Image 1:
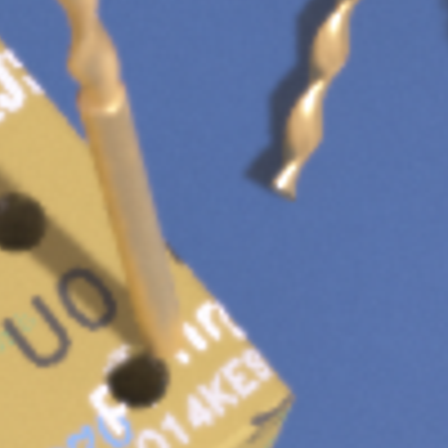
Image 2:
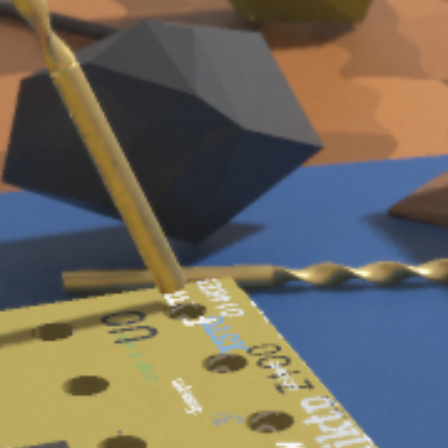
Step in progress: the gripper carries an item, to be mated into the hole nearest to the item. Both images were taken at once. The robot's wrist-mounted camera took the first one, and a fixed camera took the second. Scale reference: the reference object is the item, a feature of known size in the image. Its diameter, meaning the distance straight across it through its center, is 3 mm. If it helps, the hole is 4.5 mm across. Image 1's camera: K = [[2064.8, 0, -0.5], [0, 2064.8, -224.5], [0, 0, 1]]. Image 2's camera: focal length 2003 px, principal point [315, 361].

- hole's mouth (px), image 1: [137, 376]
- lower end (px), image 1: [165, 342]
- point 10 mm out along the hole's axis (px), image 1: [146, 334]
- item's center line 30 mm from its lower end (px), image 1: [89, 54]
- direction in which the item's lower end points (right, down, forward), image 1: [0.20, 0.75, 0.63]
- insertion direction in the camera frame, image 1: [0.00, 0.52, 0.86]
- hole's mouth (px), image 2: [185, 311]
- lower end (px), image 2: [174, 288]
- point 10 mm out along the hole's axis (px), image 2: [180, 219]
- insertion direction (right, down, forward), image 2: [0.02, 0.91, 0.41]
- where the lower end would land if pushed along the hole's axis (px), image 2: [175, 302]
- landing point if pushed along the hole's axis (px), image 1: [164, 349]
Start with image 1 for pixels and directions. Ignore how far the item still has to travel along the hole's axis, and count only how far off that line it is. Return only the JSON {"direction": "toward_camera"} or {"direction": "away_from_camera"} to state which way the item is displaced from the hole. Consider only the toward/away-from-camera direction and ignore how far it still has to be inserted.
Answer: {"direction": "away_from_camera"}
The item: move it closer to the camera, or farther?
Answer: Closer
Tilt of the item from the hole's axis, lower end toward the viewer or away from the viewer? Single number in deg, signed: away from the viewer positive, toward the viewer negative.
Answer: -15
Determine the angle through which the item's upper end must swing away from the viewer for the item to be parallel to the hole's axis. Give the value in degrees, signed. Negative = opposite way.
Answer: -15
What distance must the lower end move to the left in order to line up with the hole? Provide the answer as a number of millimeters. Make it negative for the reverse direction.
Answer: 1.4
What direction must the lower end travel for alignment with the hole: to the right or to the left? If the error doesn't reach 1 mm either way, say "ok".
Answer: left
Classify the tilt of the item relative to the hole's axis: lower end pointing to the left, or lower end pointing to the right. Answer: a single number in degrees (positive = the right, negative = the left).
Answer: 16
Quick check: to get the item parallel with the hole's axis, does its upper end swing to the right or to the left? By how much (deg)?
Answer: right, 16°
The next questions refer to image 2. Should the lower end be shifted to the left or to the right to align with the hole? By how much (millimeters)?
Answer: right, 1.0 mm
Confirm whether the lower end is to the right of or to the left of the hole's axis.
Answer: left
